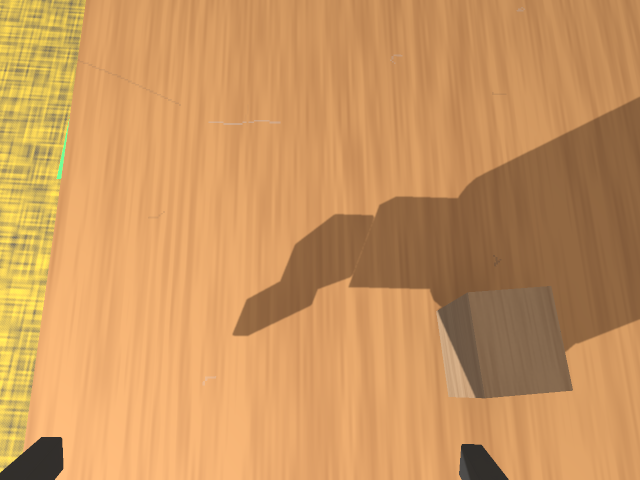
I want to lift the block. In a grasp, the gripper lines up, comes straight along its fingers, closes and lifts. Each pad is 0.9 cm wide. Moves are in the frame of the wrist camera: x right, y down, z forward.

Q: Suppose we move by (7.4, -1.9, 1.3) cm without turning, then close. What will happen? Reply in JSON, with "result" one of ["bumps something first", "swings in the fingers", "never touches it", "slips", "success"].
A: {"result": "success"}
